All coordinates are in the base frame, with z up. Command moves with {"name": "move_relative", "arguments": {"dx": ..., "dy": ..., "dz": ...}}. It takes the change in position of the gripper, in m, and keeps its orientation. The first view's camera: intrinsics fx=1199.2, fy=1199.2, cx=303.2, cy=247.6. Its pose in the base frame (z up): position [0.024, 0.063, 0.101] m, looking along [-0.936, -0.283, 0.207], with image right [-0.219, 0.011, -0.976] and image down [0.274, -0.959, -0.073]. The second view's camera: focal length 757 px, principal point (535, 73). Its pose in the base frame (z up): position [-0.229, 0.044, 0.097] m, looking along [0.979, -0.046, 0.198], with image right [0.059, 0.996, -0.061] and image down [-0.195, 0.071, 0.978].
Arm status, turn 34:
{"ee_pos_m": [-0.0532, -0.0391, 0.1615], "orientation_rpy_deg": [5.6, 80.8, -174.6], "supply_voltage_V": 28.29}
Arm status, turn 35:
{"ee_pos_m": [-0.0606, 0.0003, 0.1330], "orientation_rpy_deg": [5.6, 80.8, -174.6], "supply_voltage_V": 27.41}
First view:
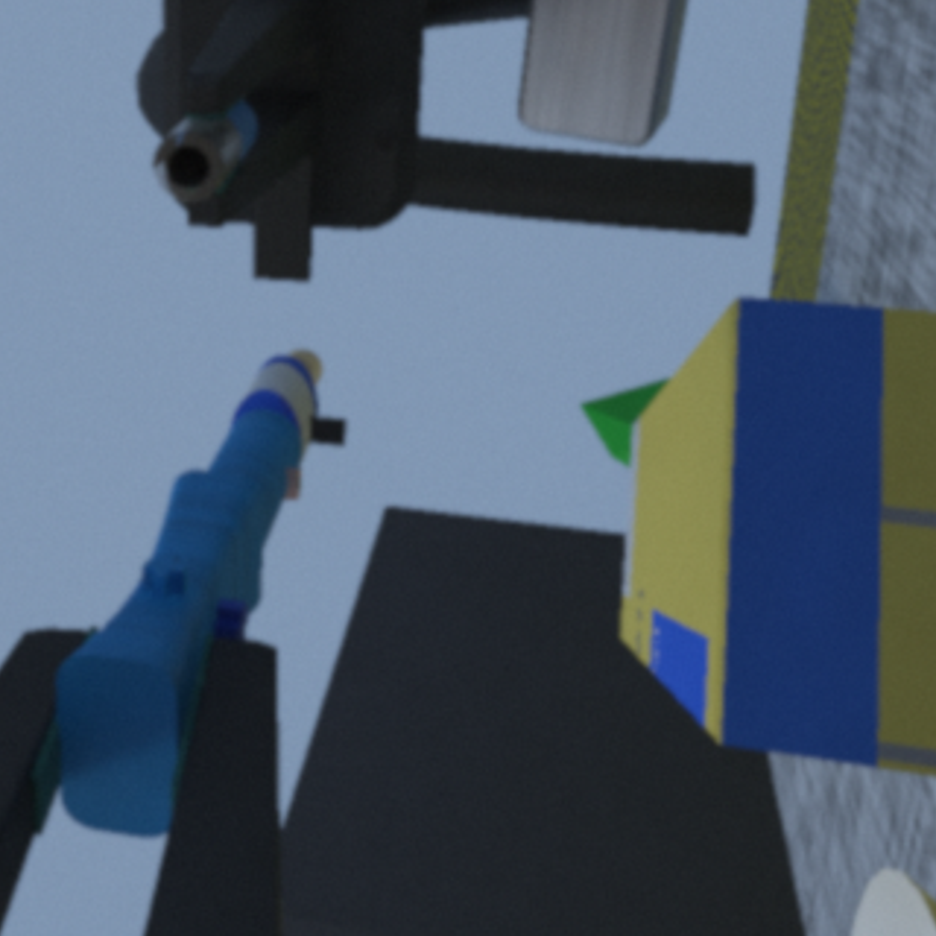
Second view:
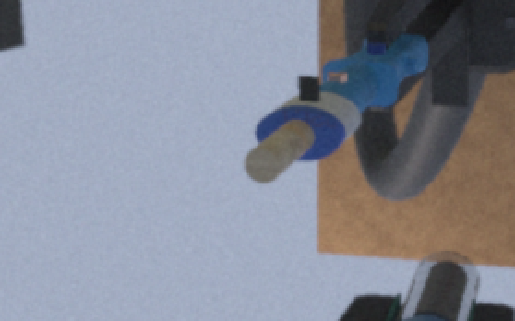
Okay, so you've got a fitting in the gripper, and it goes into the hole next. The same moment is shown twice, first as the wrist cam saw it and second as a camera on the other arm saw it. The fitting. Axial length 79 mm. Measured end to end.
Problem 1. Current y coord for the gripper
0.0003
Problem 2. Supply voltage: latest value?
27.41 V
